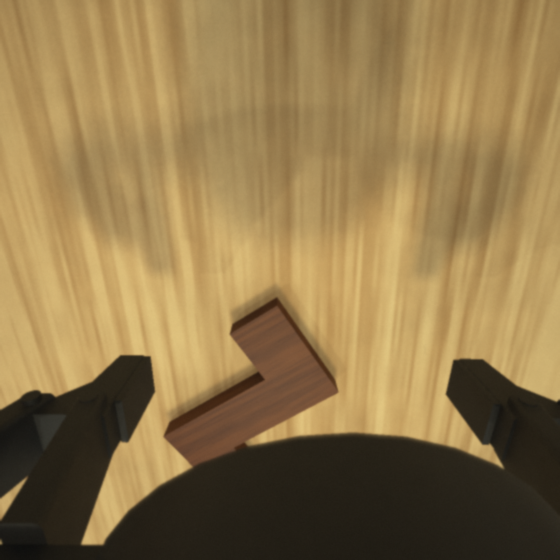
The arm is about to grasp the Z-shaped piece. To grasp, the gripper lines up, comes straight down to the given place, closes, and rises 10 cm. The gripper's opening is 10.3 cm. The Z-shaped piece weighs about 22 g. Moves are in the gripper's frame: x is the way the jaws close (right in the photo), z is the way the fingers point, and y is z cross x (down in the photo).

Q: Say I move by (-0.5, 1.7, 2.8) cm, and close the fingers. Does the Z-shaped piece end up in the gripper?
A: No

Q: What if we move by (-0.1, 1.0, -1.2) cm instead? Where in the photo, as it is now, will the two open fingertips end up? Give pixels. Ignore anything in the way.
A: (141, 420) and (457, 423)

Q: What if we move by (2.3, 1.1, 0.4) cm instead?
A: (221, 392) and (497, 394)

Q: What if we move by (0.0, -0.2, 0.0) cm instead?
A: (152, 368) and (449, 371)

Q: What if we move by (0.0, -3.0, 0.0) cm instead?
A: (143, 293) and (466, 298)

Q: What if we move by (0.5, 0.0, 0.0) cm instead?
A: (168, 373) and (463, 376)
